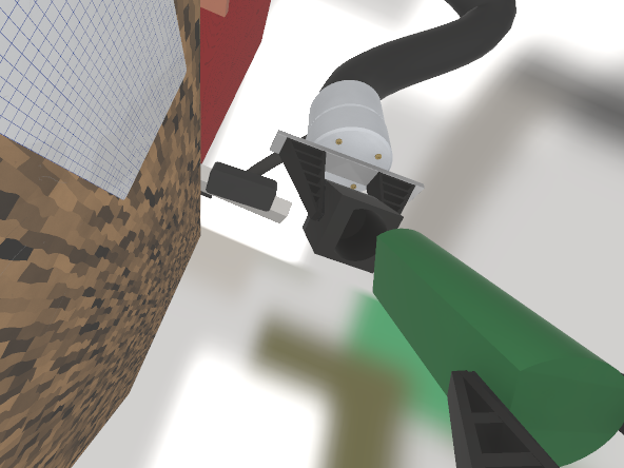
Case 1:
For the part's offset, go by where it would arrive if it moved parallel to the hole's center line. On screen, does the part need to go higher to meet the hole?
No
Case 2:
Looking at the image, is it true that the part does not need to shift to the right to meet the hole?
No
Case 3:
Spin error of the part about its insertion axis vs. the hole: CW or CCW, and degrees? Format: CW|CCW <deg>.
CCW 23
